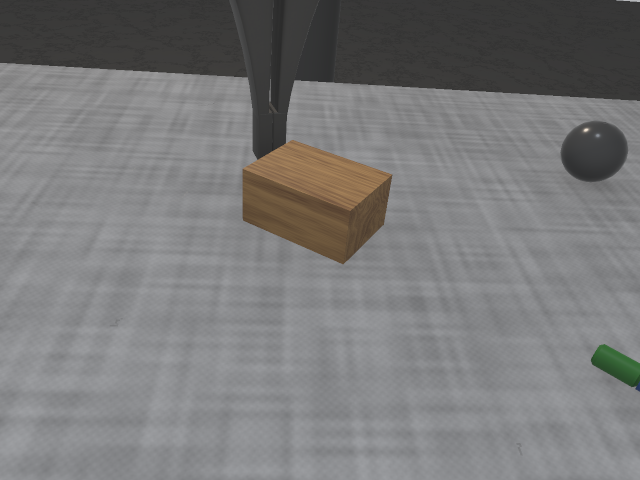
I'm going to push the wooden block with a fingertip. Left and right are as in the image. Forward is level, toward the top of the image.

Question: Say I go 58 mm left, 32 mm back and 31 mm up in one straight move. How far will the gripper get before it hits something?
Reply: All the way
